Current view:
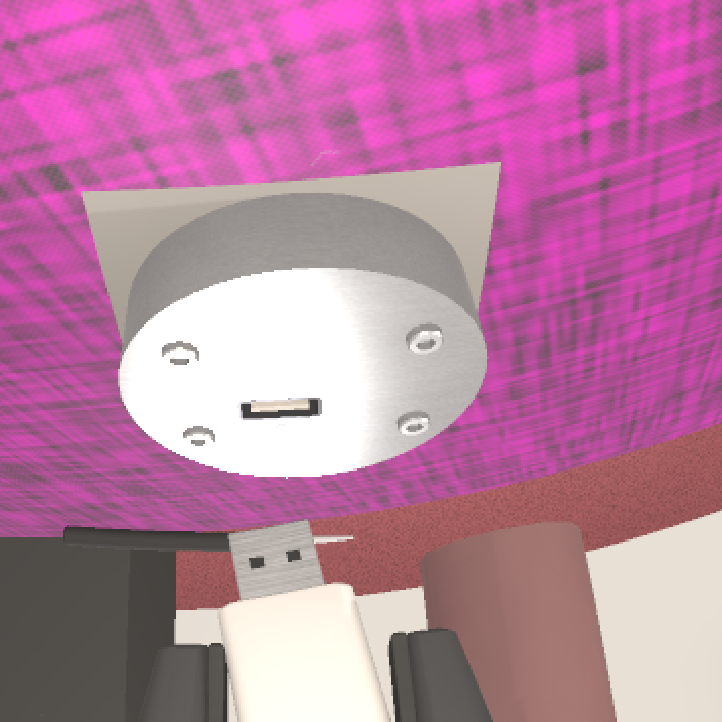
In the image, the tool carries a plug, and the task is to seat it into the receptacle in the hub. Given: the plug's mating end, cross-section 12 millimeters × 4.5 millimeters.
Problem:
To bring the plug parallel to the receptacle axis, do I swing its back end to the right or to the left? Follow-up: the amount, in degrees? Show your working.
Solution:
Leading end at (268,532)
30 mm back along its center line: (312,714)
If it were straight, that would be at (273,719)
The difference has a component of 38.3 px to the right
At about 7.79 px/mm, that's 38.3 / 7.79 = 4.9 mm
Its back end leans asin(4.9 / 30) = 9° that way, so its leading end points to the left
Answer: 9° left

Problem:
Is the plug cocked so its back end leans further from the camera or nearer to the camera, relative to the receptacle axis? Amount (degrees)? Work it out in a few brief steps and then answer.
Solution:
If it were straight, the plug would be seen about 65° from end-on
It's seen about 65° from end-on
Its back end leans 65 - 65 = 0°
Answer: 0°
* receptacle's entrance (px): (280,408)
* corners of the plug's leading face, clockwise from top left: (227,533), (308,518), (308,530), (230,545)
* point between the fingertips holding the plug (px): (307,646)
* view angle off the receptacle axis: 57°
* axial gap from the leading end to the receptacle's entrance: 23.3 mm
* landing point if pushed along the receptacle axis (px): (265,409)
